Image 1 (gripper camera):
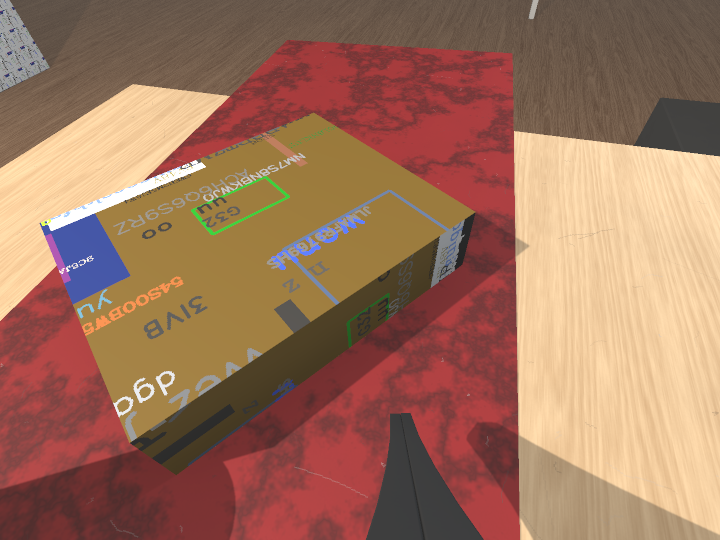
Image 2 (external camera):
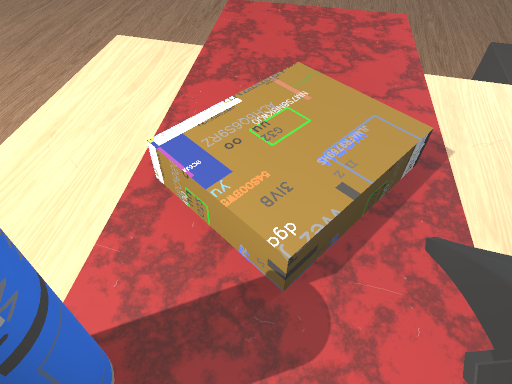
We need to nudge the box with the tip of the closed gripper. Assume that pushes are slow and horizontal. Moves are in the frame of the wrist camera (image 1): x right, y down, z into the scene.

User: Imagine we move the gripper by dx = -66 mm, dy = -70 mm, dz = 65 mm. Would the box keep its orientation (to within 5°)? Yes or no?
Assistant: Yes
